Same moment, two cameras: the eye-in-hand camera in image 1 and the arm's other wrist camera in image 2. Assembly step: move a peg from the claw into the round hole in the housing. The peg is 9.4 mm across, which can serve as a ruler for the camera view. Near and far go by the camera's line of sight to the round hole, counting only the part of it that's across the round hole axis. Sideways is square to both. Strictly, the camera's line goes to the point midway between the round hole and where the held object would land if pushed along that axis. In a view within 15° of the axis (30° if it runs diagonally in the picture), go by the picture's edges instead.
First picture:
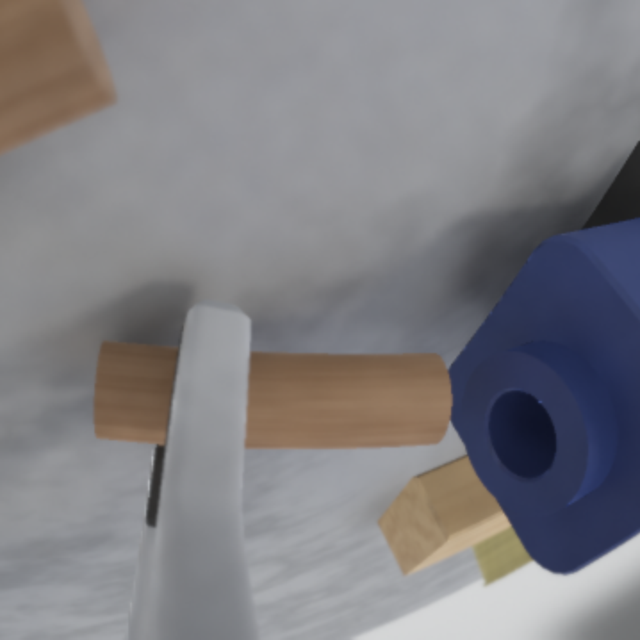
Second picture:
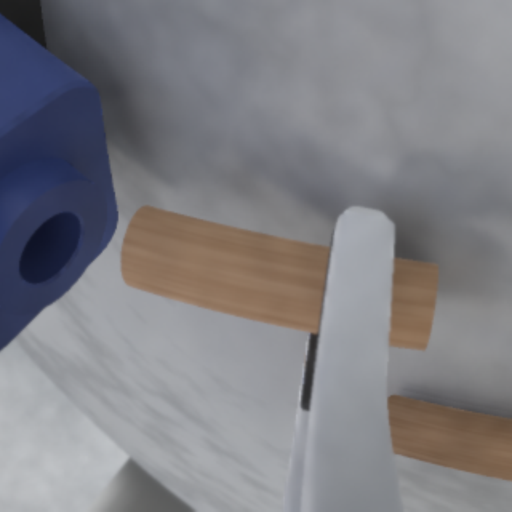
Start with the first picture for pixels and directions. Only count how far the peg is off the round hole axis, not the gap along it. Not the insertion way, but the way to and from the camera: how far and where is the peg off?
2.3 mm too far from the camera
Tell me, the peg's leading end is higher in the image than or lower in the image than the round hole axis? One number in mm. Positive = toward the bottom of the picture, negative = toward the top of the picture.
-6.6
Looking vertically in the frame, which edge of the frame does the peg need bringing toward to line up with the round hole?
The bottom edge
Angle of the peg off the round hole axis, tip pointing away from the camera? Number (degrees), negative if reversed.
-13
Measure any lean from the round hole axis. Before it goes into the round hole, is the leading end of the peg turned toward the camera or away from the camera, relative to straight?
toward
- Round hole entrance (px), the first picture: (518, 435)
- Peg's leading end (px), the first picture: (432, 398)
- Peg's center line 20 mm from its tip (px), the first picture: (227, 399)
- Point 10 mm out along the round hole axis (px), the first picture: (442, 466)
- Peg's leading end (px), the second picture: (139, 246)
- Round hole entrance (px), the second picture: (53, 250)
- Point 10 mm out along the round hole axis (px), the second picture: (119, 305)
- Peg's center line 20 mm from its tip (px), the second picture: (317, 289)
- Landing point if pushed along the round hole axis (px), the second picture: (95, 212)
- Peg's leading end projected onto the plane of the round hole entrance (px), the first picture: (484, 382)
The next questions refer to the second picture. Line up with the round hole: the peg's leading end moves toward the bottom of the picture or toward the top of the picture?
Down
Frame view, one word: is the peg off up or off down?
up
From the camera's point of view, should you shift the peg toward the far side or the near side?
The near side
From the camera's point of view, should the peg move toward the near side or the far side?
Toward the near side.
